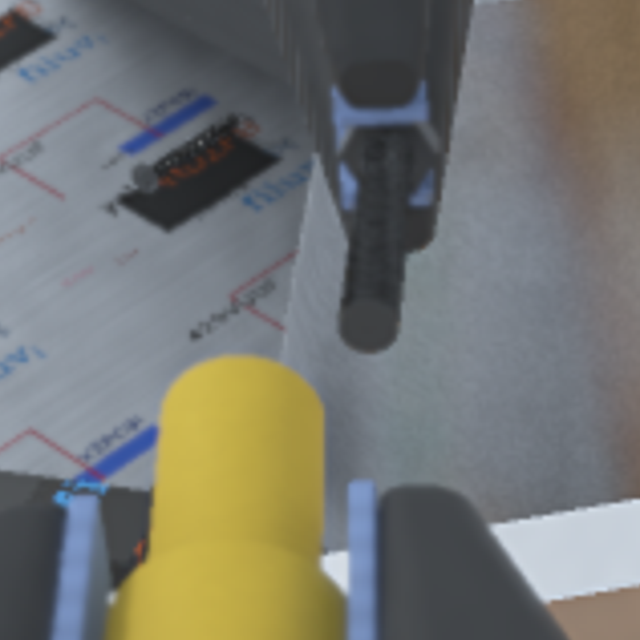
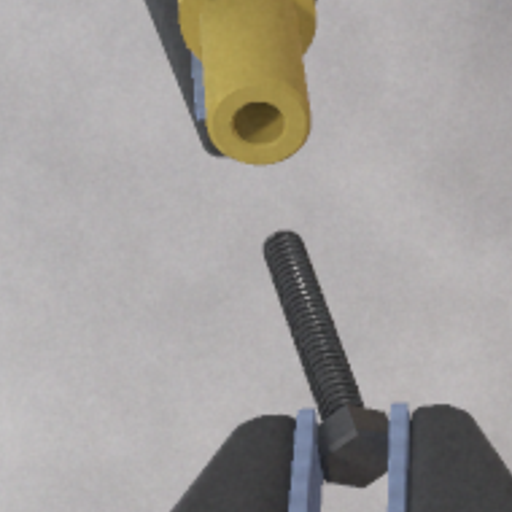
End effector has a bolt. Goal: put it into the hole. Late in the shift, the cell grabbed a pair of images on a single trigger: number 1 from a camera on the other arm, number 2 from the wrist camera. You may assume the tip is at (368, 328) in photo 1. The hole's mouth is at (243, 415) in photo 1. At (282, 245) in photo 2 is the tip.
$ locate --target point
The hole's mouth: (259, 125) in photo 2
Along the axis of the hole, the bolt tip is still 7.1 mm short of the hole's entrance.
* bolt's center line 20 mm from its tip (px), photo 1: (387, 161)
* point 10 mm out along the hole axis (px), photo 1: (249, 292)
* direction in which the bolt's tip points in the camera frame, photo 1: [0.09, 0.53, -0.85]
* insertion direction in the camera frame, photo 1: [0.13, 0.64, -0.76]
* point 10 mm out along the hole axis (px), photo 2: (267, 202)
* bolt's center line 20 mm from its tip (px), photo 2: (348, 428)
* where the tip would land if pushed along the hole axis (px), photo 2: (276, 190)
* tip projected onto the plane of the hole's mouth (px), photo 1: (368, 416)

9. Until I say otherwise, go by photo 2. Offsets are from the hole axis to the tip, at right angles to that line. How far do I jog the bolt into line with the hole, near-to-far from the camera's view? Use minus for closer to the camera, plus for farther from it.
-5.6 mm

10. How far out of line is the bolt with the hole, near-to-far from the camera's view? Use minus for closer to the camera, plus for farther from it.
+5.6 mm

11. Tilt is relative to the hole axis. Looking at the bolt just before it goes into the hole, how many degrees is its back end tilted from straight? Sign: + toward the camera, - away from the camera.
-2°

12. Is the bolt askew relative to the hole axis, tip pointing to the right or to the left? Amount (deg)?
left, 8°

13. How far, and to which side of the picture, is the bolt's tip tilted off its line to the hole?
8° to the left

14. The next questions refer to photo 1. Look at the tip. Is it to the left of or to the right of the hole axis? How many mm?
right, 5.7 mm

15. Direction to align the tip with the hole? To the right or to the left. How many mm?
left, 5.7 mm
